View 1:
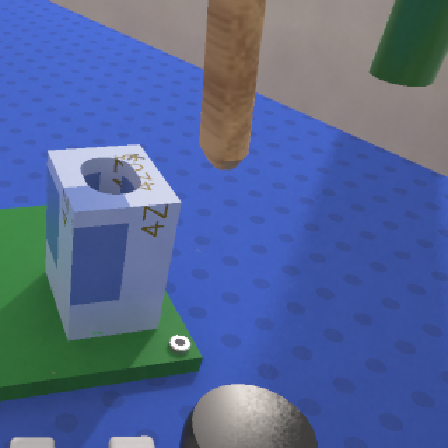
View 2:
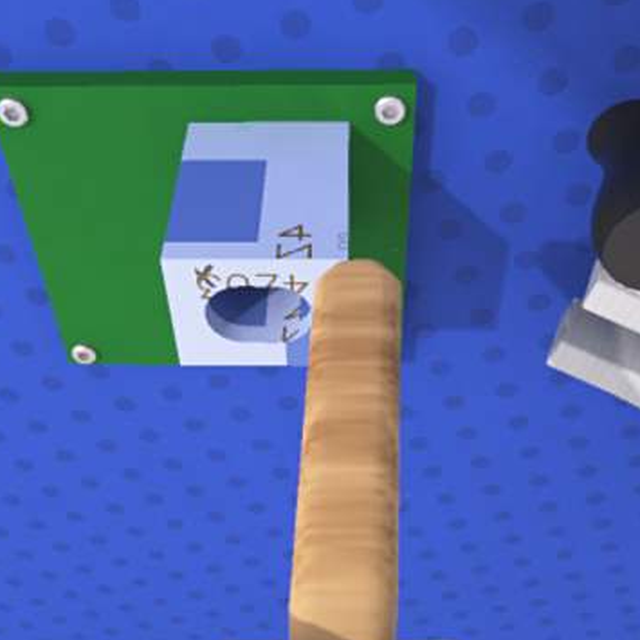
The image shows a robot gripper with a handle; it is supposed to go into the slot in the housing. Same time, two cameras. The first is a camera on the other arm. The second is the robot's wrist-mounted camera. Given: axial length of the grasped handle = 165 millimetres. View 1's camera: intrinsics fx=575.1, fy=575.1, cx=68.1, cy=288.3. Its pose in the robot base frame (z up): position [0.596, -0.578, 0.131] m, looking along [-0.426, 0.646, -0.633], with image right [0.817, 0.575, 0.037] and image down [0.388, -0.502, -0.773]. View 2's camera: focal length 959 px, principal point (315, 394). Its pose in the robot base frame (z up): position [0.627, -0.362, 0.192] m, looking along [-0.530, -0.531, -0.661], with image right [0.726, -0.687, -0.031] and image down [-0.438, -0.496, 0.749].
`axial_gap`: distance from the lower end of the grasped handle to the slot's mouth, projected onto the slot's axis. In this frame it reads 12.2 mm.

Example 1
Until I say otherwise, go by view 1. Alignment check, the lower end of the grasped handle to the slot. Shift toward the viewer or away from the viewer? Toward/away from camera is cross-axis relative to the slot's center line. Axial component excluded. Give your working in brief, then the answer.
View 1: leading end at (221, 162), slot at (110, 174)
View 2: leading end at (358, 270), slot at (258, 315)
Let g be the gap along the axis, d the offset away from view 1's camera, and s the offset to the right in view 1
s ≈ 28.9 mm
In view 1 it looks 5.4 mm out along the axis: 0.88 g + 0.47 d - 0.05 s = 5.4
In view 2 it looks 16.5 mm across the axis (right is positive): -0.96 d + 0.28 s = 16.5
Solving: g = 12.5 mm, d = -8.8 mm
Final answer: away
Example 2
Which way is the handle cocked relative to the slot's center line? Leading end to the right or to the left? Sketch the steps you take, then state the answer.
Leading end at (221, 162)
30 mm back along its center line: (232, 38)
If it were straight, that would be at (249, 38)
The difference has a component of 17.0 px to the left
At about 4.63 px/mm, that's 17.0 / 4.63 = 3.7 mm
Its rear end leans asin(3.7 / 30) = 7° that way, so its leading end points to the right
Final answer: right
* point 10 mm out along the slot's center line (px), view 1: (113, 142)
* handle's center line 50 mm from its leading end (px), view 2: (346, 528)
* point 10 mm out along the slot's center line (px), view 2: (255, 351)
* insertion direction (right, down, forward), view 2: [0.03, -0.75, 0.66]
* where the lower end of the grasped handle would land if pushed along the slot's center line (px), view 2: (358, 225)
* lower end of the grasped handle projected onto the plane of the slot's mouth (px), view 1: (212, 204)
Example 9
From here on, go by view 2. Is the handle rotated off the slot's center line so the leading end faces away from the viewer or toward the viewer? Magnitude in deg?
toward, 7°
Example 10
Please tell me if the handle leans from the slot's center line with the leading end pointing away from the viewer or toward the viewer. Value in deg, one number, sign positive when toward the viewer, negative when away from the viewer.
+7
